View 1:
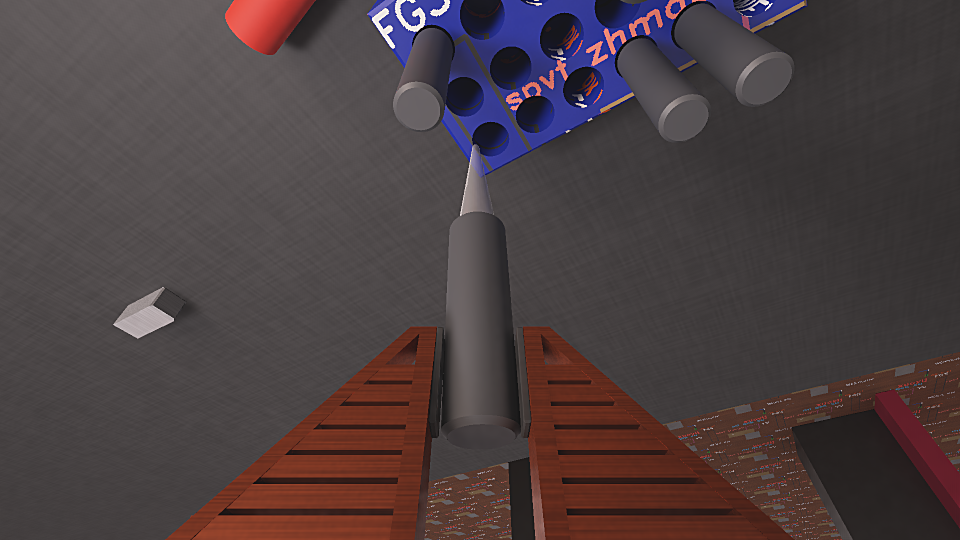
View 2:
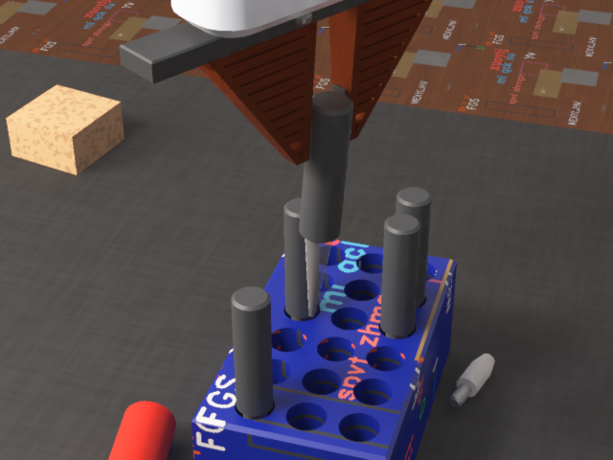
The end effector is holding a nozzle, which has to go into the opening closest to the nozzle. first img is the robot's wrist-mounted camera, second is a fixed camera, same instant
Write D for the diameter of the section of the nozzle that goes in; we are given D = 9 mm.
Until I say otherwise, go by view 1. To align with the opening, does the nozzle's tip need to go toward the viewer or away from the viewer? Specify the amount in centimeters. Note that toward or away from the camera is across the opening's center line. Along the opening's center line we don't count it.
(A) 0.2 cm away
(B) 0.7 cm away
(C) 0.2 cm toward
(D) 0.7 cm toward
A

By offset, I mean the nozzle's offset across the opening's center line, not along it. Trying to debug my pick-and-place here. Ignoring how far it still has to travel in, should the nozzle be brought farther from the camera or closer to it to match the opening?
Farther

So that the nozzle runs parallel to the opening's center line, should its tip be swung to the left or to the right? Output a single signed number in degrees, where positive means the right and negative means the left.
1

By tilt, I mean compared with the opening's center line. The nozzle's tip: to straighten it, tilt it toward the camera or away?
Away, by 5°.

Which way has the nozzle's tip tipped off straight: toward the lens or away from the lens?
Toward the lens, by 5°.
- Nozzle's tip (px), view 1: x=475, y=147
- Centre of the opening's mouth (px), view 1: x=464, y=97
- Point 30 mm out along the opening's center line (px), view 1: x=461, y=137
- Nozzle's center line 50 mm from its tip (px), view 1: x=478, y=285
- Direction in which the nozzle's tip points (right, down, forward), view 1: [-0.02, -0.75, 0.66]
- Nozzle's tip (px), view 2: x=311, y=315
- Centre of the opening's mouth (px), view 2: x=306, y=416
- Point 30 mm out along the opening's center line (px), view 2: x=306, y=348
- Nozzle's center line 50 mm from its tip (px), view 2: x=323, y=188
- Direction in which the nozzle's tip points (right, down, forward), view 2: [-0.07, 0.79, 0.60]
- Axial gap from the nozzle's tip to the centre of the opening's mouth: 4.0 cm
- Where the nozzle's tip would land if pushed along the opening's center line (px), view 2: x=311, y=407
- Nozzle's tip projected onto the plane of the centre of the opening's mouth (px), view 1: x=476, y=91

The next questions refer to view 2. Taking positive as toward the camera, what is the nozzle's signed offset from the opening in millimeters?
-4 mm

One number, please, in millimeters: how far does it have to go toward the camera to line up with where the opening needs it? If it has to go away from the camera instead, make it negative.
+4 mm

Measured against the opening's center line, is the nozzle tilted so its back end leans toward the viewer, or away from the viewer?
Toward

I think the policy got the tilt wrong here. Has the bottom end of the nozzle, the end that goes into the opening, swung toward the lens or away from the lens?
away
